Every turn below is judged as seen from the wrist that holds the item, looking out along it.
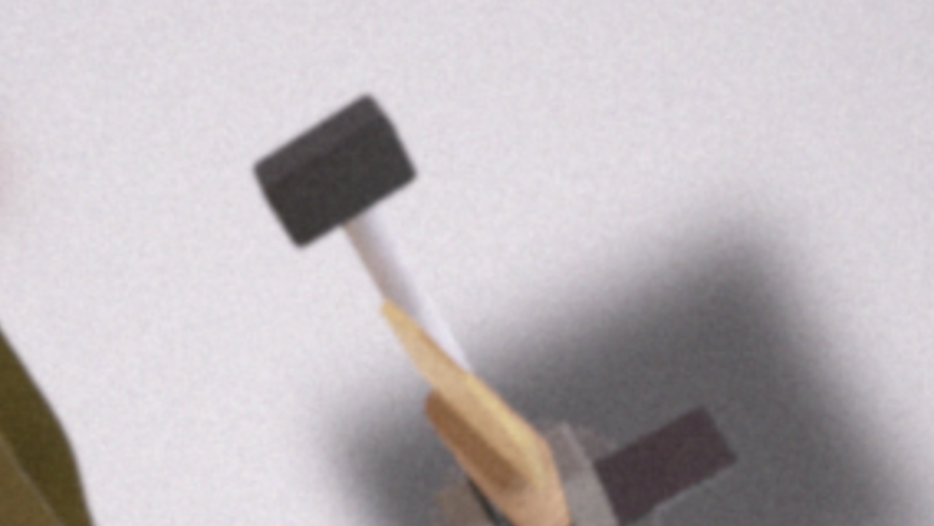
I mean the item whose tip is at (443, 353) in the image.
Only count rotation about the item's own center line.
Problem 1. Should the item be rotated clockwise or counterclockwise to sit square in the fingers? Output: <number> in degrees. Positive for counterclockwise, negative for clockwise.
15
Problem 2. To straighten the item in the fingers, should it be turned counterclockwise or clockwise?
counterclockwise
